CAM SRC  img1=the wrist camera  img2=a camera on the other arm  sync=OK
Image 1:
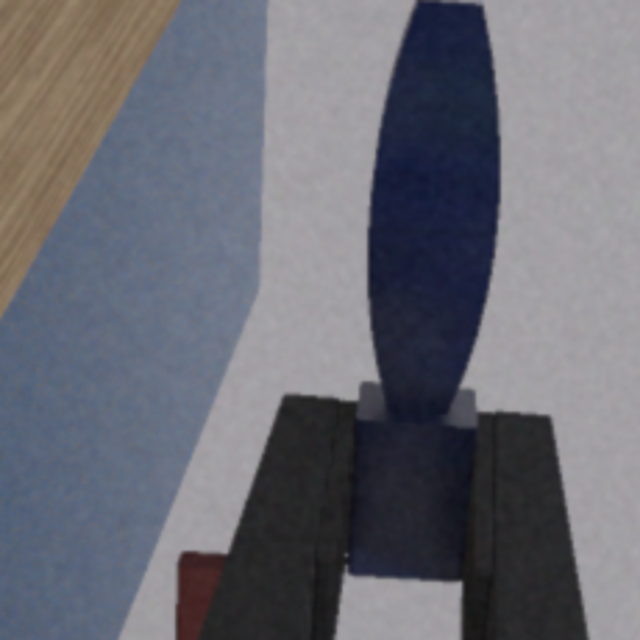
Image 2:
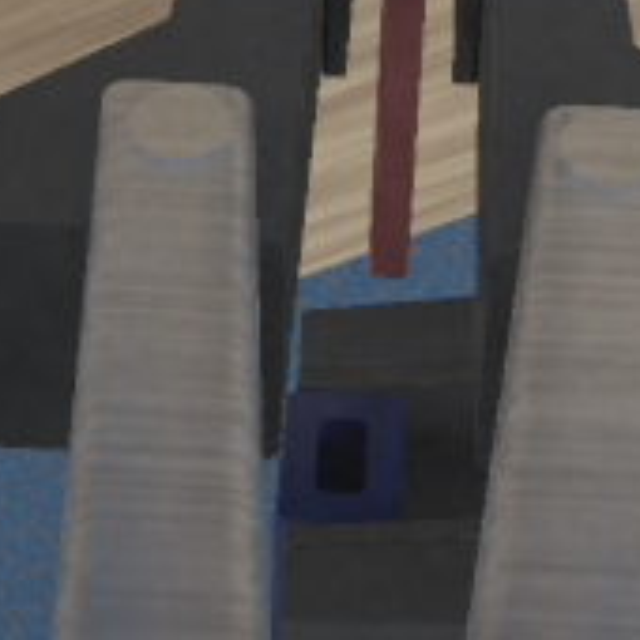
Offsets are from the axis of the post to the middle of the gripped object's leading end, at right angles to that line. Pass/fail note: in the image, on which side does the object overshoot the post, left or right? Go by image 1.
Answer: Right
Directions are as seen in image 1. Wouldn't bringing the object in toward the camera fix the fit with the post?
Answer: Yes
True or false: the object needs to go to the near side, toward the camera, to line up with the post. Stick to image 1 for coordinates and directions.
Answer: True
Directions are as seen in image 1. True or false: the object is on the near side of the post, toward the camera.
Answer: False
